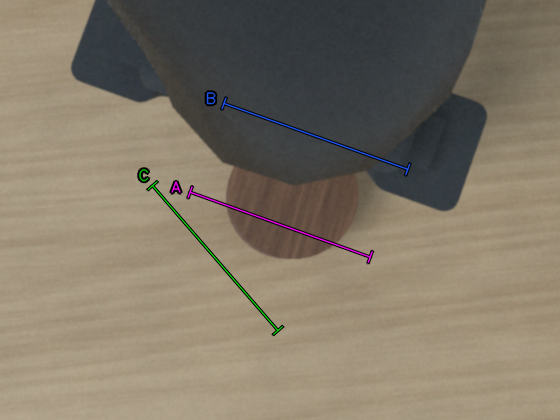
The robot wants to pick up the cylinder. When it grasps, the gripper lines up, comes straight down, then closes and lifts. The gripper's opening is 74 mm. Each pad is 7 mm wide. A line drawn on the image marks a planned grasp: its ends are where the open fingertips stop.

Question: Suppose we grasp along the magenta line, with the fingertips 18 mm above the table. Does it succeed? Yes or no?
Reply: Yes
